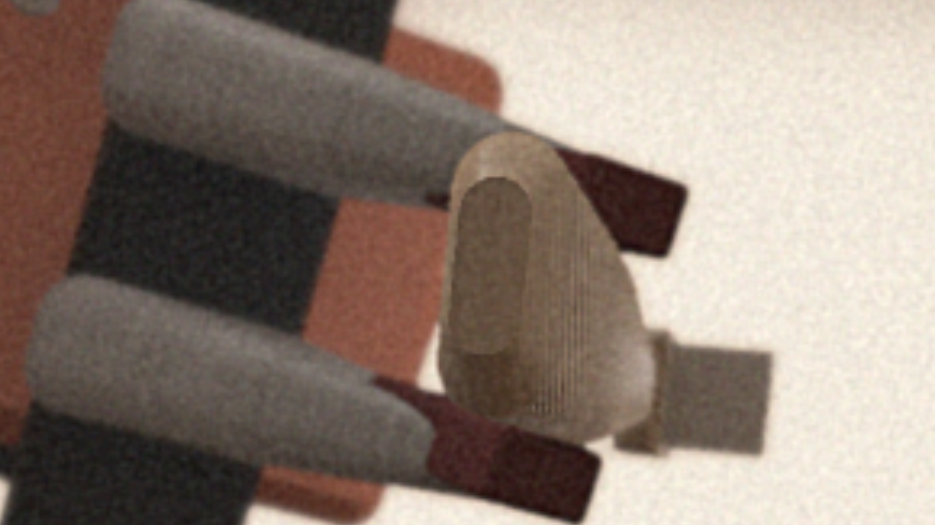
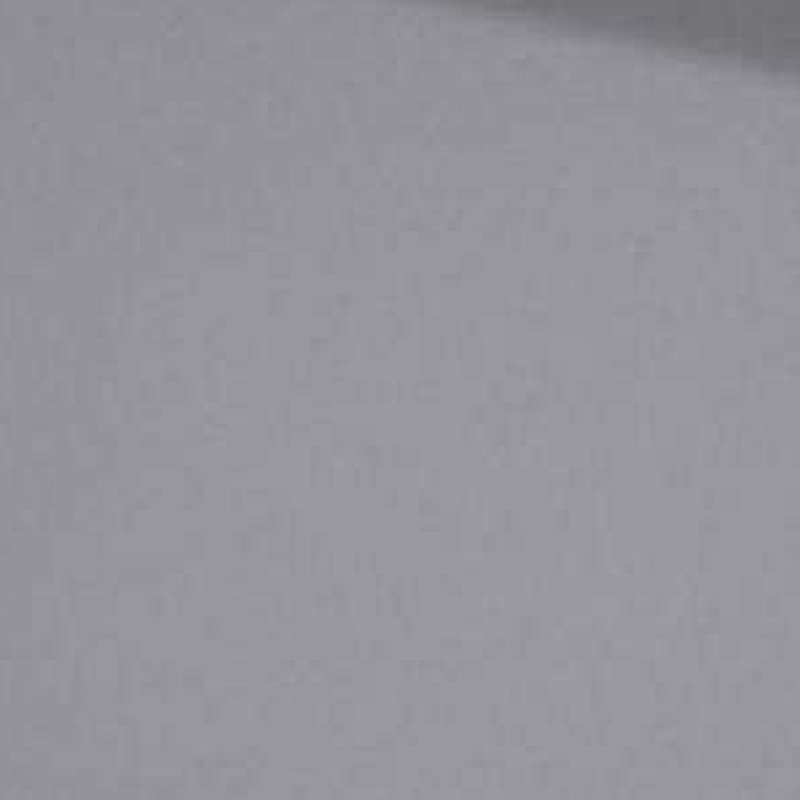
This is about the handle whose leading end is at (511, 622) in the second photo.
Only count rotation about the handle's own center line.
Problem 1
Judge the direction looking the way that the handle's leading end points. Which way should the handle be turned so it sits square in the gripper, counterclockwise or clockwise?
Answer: Counterclockwise
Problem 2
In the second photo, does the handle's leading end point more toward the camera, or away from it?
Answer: Away
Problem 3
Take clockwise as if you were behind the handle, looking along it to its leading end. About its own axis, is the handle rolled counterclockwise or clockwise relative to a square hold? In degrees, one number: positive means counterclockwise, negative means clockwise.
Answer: -11.8
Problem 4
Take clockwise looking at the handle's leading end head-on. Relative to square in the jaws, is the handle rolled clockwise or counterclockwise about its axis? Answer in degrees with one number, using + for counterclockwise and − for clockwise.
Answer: 11.8
